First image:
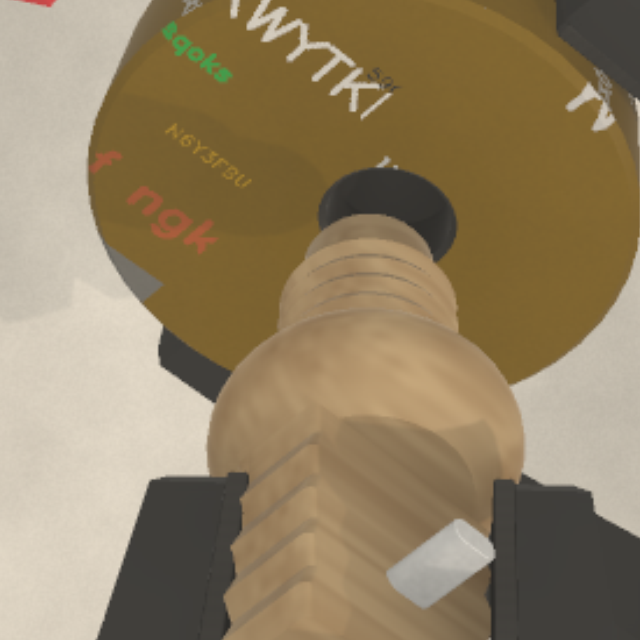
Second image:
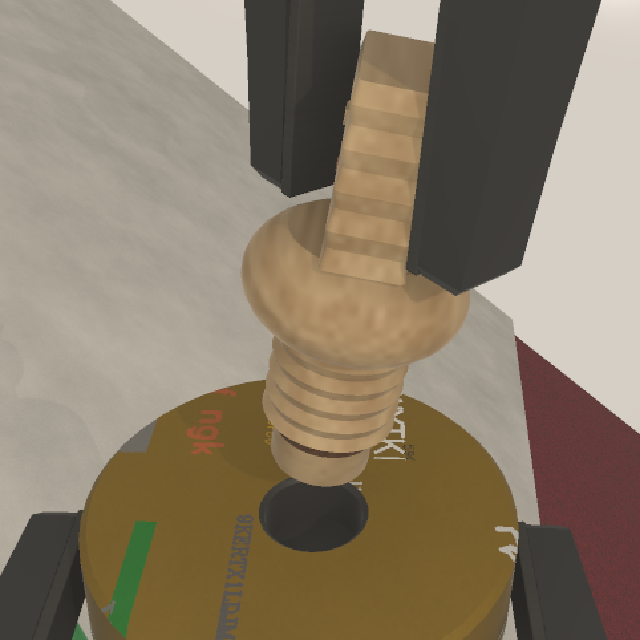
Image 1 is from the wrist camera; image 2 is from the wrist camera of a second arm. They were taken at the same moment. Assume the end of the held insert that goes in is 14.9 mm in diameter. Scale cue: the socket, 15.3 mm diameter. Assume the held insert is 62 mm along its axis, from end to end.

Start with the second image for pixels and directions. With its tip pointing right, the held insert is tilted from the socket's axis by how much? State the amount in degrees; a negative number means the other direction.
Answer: -9
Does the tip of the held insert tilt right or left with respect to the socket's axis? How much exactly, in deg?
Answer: left, 9°
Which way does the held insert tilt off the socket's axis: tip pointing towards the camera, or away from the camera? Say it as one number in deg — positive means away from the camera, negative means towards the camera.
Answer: 1
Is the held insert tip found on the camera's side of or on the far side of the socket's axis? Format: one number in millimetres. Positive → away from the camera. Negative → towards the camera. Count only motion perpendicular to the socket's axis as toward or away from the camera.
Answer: 1.9
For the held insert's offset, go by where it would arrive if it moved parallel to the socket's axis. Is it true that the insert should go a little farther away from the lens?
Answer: No
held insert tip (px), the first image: x=368, y=264
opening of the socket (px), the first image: x=387, y=222
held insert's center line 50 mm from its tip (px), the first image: x=364, y=601
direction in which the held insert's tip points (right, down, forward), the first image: [-0.04, -0.46, 0.89]
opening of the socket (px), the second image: x=313, y=510
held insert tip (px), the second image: x=318, y=453
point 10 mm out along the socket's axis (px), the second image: x=314, y=460
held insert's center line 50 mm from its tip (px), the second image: x=384, y=149
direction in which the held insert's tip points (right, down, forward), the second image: [-0.19, 0.86, 0.47]
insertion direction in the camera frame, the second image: [-0.03, 0.89, 0.46]
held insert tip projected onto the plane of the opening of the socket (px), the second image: x=318, y=502
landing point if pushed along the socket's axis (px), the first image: x=378, y=210
